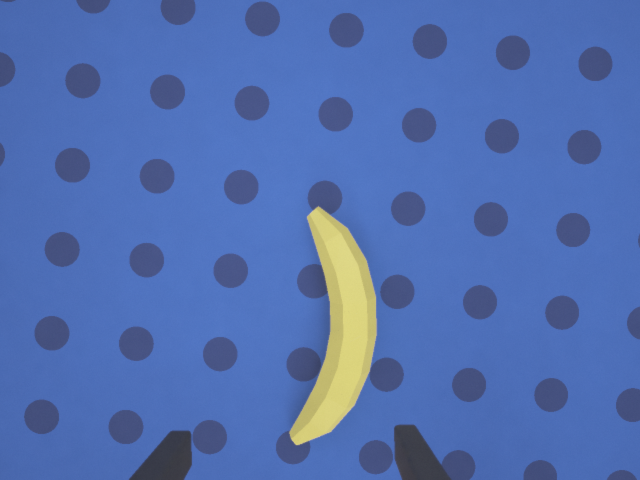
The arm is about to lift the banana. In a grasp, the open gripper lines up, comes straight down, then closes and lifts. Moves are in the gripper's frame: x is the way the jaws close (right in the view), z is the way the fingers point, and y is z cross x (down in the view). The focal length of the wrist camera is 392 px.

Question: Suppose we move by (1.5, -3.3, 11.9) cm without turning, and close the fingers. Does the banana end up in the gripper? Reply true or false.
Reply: true

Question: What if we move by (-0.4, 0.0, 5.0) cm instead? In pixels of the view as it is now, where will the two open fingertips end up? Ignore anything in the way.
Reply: (215, 395) and (367, 391)

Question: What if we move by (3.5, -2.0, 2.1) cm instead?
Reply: (286, 373) and (464, 369)

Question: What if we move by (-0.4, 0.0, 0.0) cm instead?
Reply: (181, 449) and (384, 443)

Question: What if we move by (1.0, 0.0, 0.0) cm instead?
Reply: (217, 448) and (419, 443)

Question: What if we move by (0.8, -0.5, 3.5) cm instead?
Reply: (231, 397) and (395, 393)

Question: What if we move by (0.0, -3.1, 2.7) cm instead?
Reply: (209, 348) and (380, 344)

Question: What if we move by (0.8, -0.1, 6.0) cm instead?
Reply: (242, 384) and (386, 381)
